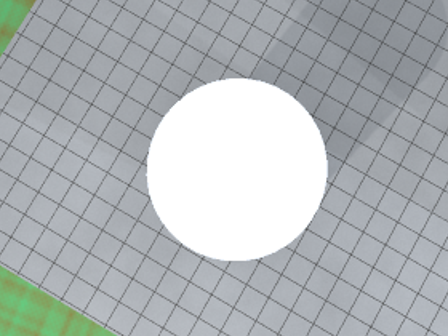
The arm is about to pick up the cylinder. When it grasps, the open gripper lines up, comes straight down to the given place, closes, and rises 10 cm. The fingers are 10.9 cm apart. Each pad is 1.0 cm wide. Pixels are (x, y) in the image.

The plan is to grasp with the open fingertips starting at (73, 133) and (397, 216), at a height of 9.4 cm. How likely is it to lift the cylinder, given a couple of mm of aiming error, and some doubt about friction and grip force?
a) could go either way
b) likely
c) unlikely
a
